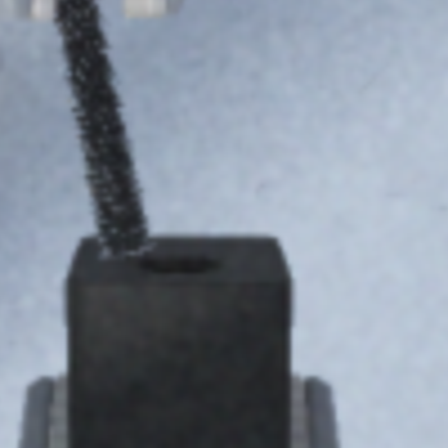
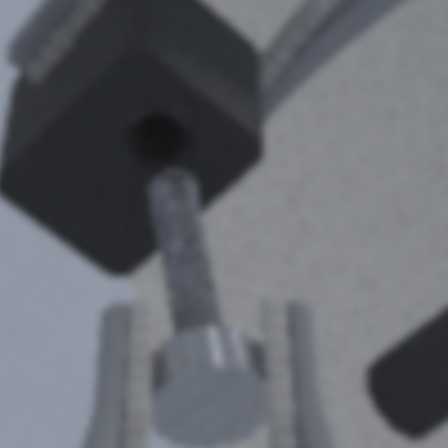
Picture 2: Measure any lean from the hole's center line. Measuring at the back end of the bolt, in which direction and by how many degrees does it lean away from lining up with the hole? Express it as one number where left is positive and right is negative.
-8°
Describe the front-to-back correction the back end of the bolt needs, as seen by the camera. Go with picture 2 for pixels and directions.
Leaning toward the camera
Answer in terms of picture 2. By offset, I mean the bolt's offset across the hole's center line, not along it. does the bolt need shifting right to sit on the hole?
no
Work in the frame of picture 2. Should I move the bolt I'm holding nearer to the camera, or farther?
I should move it nearer.
